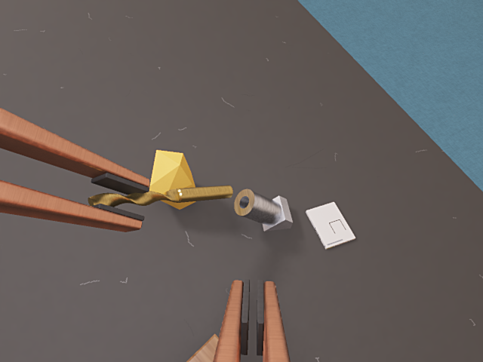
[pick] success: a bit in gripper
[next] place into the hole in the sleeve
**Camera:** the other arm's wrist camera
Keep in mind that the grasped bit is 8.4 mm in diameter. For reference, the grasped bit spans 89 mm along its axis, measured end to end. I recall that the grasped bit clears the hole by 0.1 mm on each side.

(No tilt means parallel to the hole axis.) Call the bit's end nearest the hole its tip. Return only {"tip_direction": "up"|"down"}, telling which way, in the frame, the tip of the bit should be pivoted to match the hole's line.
{"tip_direction": "down"}
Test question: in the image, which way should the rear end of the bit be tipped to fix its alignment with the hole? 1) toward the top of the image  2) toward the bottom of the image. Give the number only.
1
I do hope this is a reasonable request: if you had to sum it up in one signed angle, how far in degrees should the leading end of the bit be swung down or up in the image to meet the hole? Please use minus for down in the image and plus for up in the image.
-21°
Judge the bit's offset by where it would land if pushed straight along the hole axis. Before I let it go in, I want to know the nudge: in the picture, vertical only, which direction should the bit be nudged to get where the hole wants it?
Down
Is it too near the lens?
No
